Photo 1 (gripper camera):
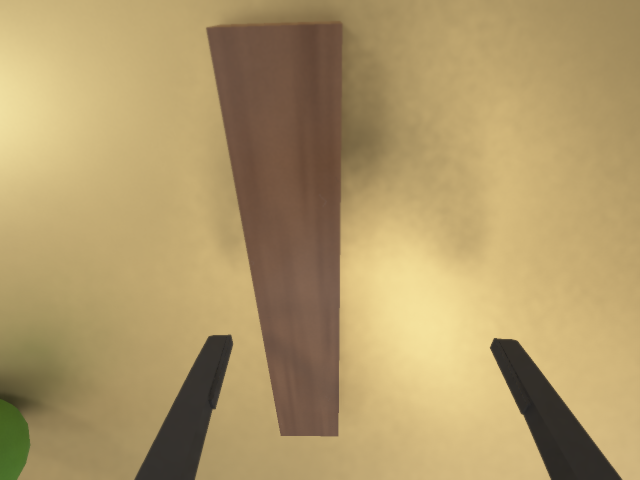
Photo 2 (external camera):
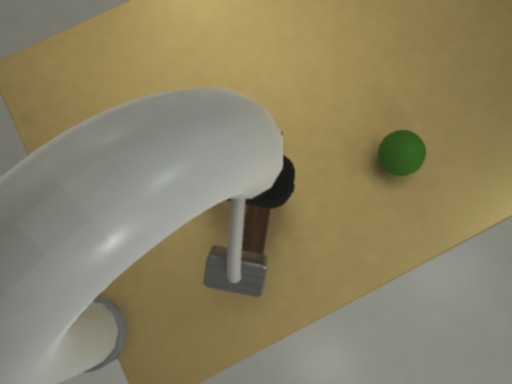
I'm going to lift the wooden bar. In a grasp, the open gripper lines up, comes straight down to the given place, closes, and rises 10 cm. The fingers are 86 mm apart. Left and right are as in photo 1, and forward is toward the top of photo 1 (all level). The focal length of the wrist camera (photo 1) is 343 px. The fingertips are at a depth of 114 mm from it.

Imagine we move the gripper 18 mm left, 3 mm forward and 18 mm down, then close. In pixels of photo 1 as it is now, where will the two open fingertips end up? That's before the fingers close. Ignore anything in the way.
(192, 292) and (424, 295)

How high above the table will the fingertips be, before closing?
5 mm

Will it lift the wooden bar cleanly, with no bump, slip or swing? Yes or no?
Yes

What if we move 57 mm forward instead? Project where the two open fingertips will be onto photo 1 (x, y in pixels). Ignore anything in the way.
(198, 182) and (559, 185)

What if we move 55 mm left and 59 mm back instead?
(126, 427) and (324, 430)

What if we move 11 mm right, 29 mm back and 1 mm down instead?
(273, 386) and (498, 390)

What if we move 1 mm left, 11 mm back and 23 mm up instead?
(217, 426) and (509, 431)
